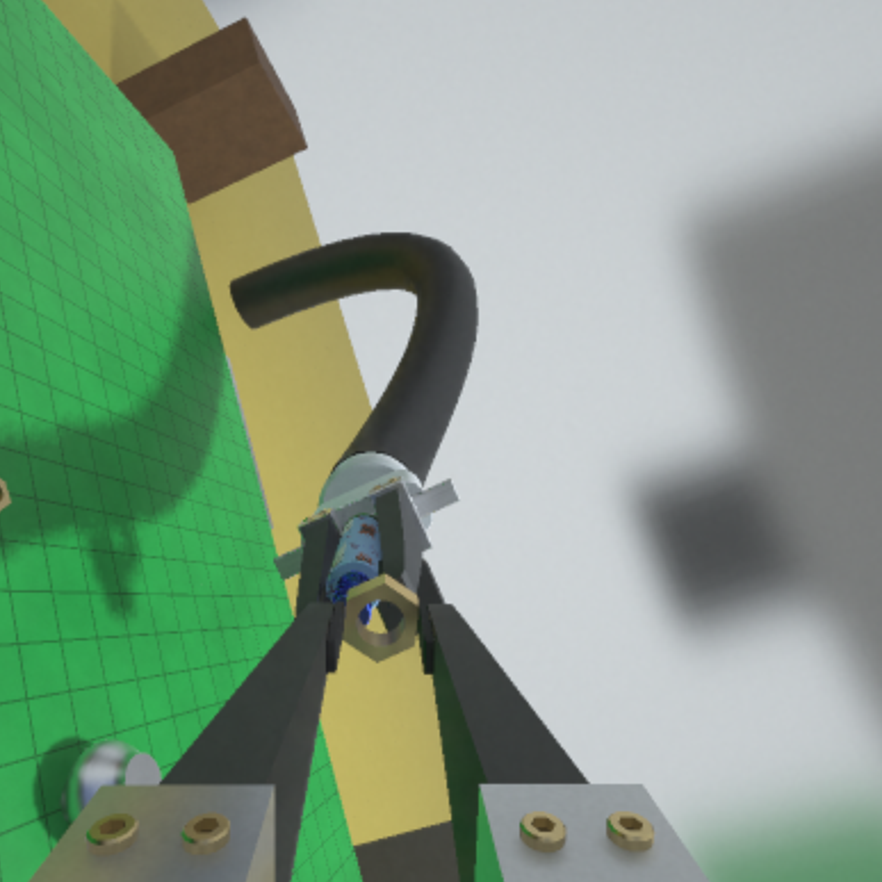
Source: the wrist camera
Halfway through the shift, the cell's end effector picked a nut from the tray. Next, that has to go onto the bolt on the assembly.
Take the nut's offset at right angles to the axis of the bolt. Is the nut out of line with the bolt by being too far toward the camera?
Yes
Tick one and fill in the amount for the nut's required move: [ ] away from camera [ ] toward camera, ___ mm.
Away from camera, 2.0 mm
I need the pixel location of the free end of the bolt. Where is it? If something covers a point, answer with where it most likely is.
x=350, y=614
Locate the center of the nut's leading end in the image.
x=381, y=611
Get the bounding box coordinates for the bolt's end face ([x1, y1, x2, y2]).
[329, 595, 370, 634]
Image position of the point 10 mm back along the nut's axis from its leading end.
x=380, y=623
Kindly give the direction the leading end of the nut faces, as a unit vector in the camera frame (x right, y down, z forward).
[-0.05, -0.15, 0.99]
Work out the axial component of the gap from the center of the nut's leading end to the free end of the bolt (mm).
0.9
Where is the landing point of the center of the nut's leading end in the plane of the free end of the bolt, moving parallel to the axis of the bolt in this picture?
x=381, y=610
